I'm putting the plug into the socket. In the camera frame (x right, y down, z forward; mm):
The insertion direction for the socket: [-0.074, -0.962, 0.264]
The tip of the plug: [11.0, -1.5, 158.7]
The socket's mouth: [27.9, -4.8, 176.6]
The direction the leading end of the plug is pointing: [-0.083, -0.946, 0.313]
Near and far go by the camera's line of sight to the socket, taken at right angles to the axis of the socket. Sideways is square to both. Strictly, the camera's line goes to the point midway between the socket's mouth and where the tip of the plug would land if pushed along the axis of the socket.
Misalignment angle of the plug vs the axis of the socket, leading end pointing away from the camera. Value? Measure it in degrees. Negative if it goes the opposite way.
+2.8

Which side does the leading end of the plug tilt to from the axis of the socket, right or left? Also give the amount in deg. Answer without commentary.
left, 0.9 degrees

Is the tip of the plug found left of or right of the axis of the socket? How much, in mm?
left, 15 mm

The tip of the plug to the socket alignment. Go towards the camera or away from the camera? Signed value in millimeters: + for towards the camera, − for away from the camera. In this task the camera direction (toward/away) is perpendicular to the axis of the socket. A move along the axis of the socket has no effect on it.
-19
